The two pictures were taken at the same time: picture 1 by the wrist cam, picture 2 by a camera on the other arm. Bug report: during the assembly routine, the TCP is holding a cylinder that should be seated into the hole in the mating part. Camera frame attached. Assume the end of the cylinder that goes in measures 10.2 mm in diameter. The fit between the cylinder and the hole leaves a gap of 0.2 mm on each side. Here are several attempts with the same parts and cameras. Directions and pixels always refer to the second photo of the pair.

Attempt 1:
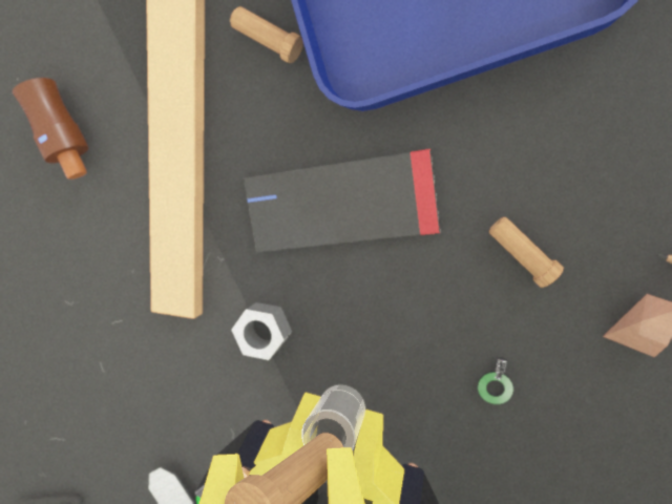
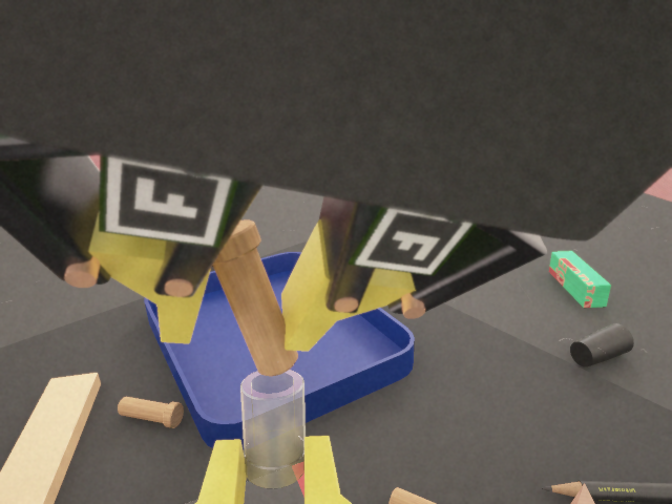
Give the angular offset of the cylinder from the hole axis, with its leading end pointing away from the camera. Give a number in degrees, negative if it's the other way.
3
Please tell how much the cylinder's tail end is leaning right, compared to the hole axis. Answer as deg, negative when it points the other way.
-18
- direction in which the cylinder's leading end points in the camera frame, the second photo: [0.30, 0.90, 0.31]

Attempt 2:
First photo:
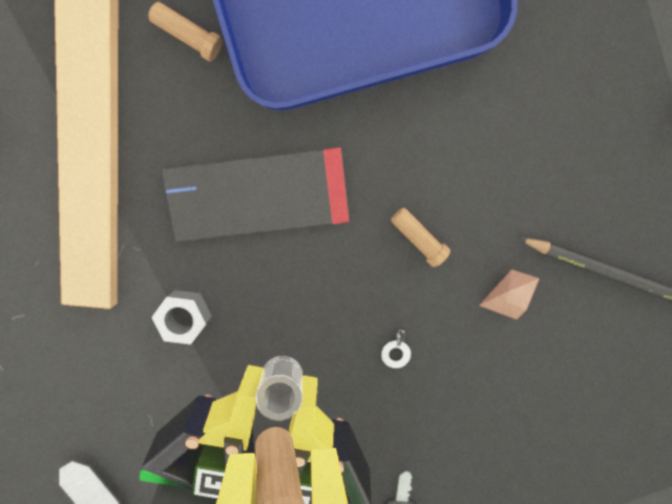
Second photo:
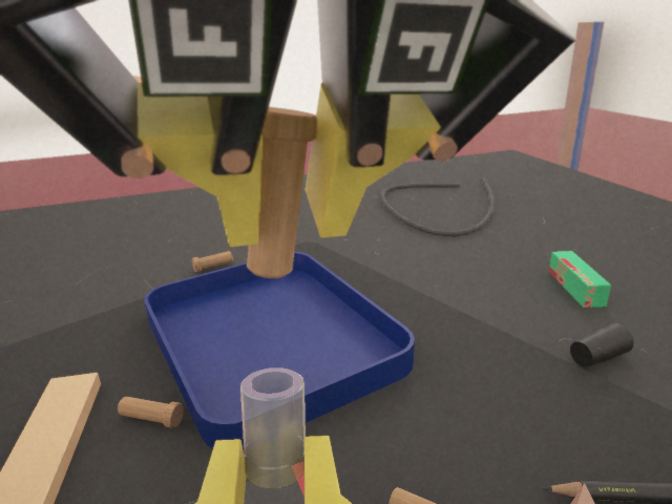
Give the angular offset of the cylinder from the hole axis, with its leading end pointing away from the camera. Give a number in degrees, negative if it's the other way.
7
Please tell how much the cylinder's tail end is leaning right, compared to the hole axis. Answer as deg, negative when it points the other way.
7
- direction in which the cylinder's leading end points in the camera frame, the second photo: [-0.14, 0.93, 0.33]

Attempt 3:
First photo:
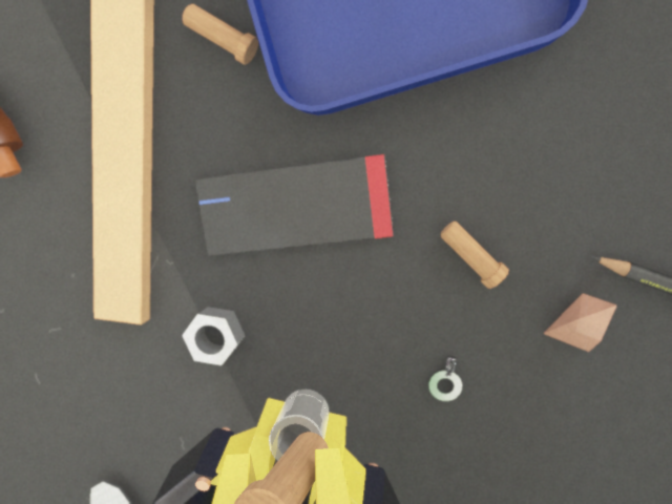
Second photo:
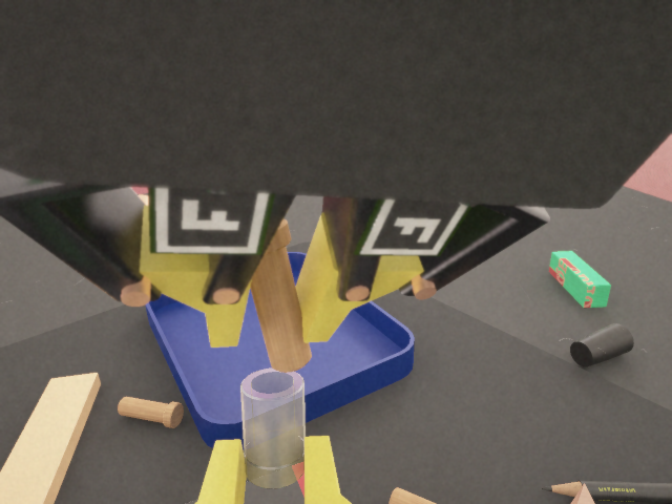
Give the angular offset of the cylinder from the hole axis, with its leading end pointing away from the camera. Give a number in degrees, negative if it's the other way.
2
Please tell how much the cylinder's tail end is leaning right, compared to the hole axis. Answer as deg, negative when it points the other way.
-11
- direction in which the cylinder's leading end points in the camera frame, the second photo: [0.19, 0.94, 0.29]

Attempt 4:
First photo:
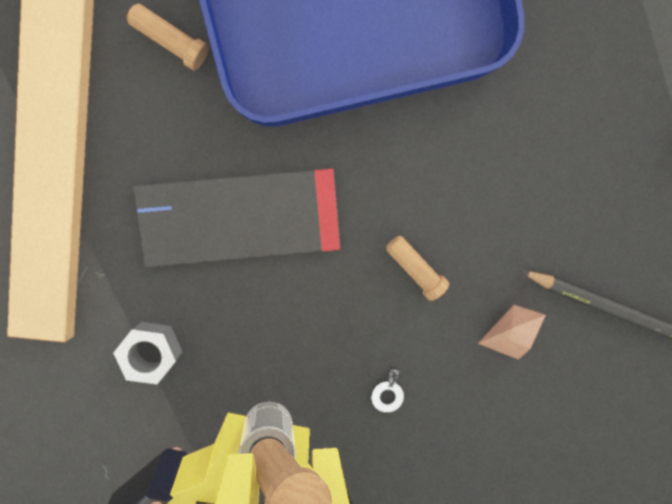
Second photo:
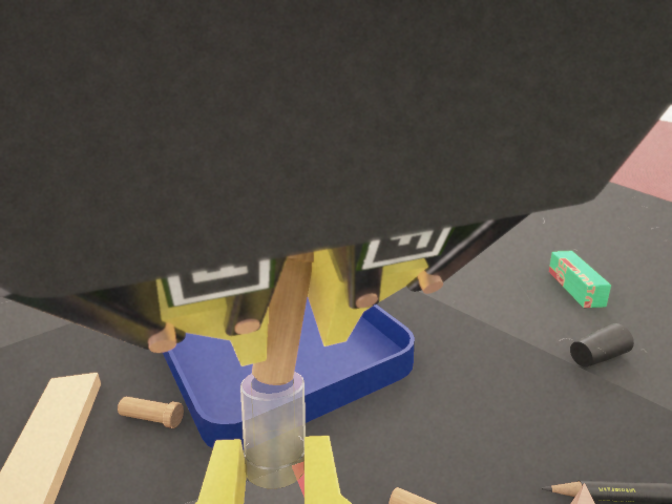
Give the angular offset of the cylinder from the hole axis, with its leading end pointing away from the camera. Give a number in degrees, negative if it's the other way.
-7
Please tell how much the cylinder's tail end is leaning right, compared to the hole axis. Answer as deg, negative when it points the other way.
11
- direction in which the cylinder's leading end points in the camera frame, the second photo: [-0.17, 0.98, 0.09]

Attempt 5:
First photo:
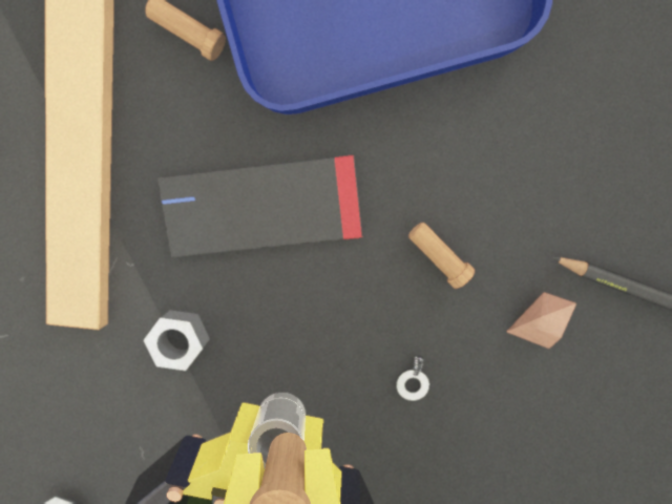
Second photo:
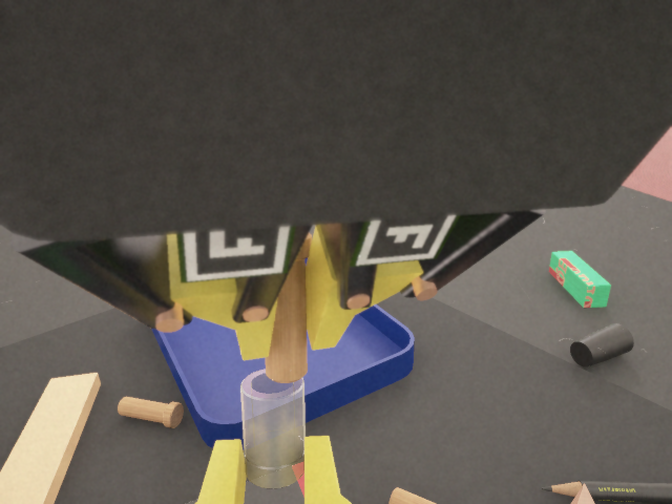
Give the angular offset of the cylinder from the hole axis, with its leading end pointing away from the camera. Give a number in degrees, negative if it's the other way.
0
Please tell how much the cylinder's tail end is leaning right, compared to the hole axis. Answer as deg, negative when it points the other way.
0
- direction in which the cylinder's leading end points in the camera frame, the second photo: [0.00, 0.97, 0.24]
